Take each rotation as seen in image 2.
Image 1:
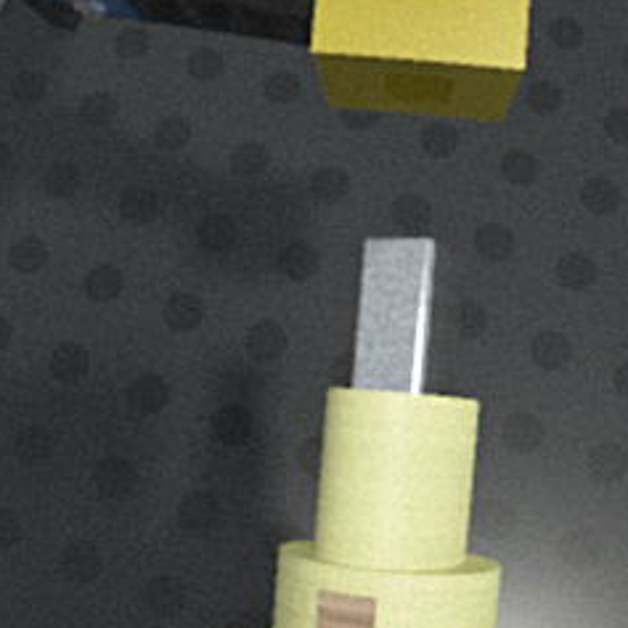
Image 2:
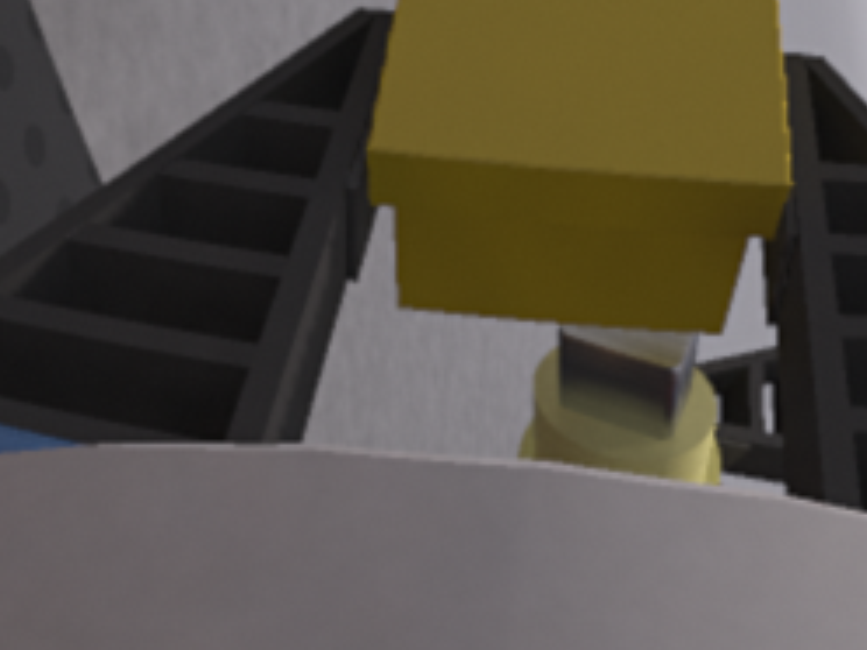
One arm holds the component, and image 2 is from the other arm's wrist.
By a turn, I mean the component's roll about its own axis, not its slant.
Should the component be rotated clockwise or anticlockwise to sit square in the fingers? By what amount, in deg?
anticlockwise, 18°
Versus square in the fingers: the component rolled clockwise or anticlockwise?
clockwise
